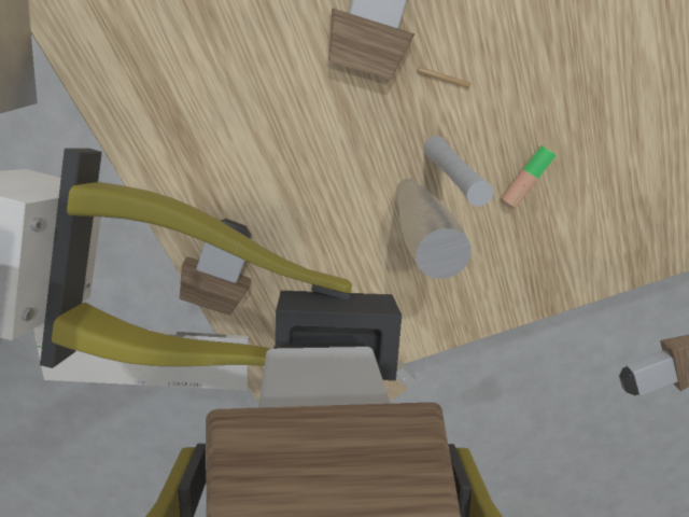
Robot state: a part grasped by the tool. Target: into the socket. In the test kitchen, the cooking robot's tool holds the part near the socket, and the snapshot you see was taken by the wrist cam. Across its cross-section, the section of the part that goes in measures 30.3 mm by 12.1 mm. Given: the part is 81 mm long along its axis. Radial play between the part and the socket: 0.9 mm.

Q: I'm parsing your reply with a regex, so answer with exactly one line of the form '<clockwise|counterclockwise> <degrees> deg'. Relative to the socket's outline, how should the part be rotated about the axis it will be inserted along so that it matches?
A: clockwise 2.2 deg
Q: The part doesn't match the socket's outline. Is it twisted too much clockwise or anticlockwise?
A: anticlockwise
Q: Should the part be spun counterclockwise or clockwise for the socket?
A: Clockwise
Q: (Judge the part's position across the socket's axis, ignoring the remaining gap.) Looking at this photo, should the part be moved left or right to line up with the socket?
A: It should be moved right.
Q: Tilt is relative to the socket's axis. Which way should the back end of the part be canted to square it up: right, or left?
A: It should be canted left.
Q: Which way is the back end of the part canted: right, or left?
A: It's canted right.
